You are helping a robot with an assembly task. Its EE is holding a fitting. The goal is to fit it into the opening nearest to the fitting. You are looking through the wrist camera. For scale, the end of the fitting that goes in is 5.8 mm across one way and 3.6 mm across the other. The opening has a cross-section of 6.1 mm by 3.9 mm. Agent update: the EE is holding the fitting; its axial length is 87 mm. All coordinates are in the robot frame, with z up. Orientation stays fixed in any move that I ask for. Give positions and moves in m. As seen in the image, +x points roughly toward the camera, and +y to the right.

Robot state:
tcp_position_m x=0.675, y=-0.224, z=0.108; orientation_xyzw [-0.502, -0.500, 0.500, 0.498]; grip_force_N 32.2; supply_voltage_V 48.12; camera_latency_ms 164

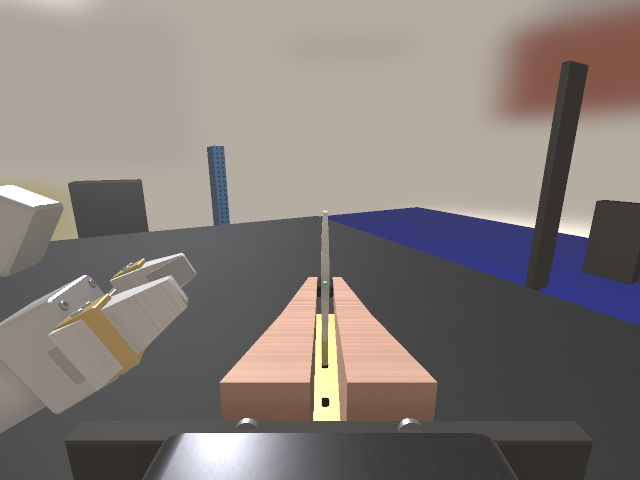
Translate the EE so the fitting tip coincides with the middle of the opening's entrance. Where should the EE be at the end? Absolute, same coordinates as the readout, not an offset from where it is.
x=0.675, y=-0.224, z=0.106

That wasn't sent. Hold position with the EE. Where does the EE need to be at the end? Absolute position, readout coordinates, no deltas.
x=0.675, y=-0.224, z=0.108
